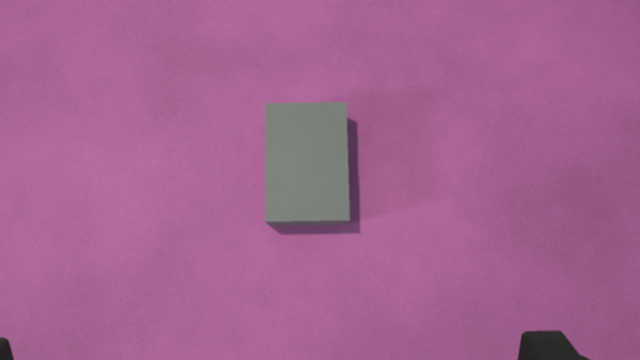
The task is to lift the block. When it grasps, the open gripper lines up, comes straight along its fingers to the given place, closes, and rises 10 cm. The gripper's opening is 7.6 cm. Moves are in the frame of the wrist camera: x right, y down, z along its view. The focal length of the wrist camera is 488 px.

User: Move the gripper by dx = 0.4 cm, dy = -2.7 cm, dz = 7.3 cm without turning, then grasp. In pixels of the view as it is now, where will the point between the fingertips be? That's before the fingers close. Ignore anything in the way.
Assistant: (307, 177)

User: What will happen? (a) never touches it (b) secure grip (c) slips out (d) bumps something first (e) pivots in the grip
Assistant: b

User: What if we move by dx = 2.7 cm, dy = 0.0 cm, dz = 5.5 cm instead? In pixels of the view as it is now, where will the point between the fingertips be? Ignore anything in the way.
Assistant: (391, 280)

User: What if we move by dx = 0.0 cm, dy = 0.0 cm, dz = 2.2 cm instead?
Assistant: (279, 315)

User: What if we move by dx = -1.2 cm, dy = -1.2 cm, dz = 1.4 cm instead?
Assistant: (212, 261)
